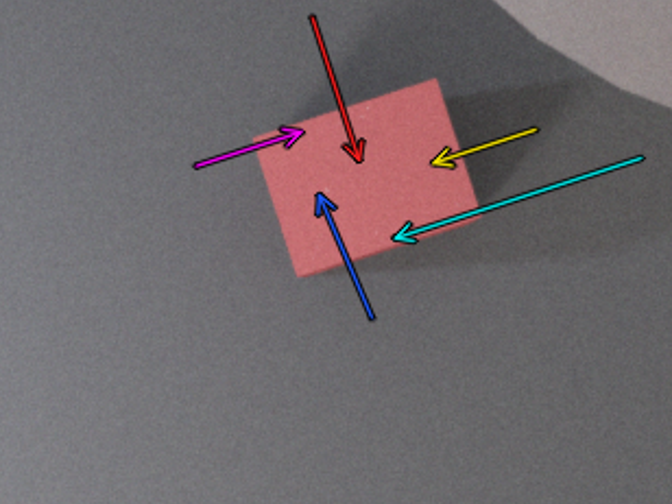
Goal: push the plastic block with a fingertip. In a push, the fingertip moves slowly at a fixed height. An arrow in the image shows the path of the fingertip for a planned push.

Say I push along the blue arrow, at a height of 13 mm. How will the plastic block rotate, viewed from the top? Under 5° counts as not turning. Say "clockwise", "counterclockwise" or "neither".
clockwise
